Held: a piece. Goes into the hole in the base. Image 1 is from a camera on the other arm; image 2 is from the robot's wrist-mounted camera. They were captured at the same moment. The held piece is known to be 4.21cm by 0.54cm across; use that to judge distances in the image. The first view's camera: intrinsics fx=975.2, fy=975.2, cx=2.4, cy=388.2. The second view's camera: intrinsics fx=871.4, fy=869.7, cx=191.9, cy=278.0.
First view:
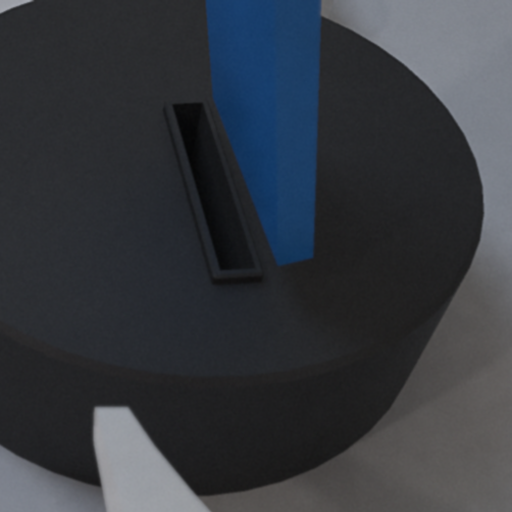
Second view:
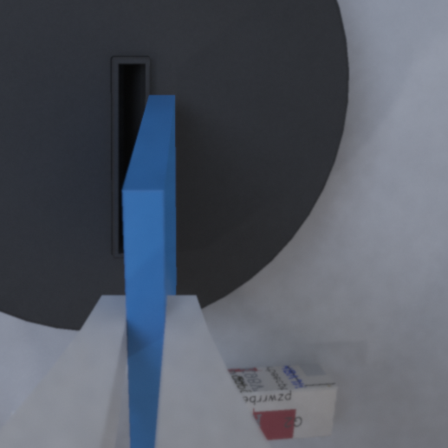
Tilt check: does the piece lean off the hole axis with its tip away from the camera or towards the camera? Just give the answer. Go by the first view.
away
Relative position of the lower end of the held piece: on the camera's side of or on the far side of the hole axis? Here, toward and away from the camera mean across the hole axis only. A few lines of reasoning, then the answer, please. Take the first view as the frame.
The first view: tip at (259, 172), hole at (210, 180)
The second view: tip at (163, 192), hole at (131, 162)
Let g be the gap along the axis, d the offset away from the first view's camera, and s the offset to the right in the first view
s ≈ 7.5 mm
In the first view it looks 2.7 mm out along the axis: 0.76 g + 0.65 d - 0.02 s = 2.7
In the second view it looks 2.0 mm across the axis (right is positive): 0.82 d + 0.57 s = 2.0
Solving: g = 6.1 mm, d = -2.8 mm
Answer: camera's side
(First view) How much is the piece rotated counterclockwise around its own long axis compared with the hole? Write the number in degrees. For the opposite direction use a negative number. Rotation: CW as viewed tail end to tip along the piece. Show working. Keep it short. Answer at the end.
Across its tip, its midline runs from (242, 176) to (275, 168)
Matched to the hole, that would run from (242, 175) to (275, 168)
So it's rolled about 2° counterclockwise
Answer: 2
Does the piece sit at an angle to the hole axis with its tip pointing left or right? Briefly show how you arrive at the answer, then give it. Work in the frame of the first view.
Tip at (259, 172)
30 mm back along its center line: (254, 15)
If it were straight, that would be at (303, 9)
The difference has a component of 46.5 px left
At about 7.19 px/mm, that's 46.5 / 7.19 = 6.5 mm
Its tail end leans asin(6.5 / 30) = 13° that way, so its tip points right
Answer: right
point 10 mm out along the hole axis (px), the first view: (221, 134)
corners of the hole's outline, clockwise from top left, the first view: (171, 103), (202, 102), (255, 268), (220, 270)
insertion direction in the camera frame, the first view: [0.00, 0.59, 0.81]
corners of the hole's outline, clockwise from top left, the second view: (118, 63), (145, 63), (143, 252), (118, 253)
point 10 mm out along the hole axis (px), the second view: (139, 173)
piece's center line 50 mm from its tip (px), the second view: (153, 274)
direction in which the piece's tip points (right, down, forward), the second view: [0.00, -0.36, 0.93]
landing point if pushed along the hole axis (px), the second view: (157, 185)
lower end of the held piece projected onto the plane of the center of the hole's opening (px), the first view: (251, 199)
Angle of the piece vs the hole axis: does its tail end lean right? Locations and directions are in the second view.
no
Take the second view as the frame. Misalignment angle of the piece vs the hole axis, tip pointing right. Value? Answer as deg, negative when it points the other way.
13
